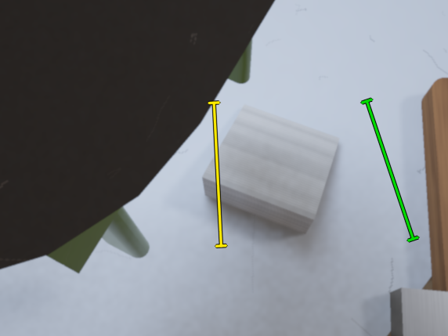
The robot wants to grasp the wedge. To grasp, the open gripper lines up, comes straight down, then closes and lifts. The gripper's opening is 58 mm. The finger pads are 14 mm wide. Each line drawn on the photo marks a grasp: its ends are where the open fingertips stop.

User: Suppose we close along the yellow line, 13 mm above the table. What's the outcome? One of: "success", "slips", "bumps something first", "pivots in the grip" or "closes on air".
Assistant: slips
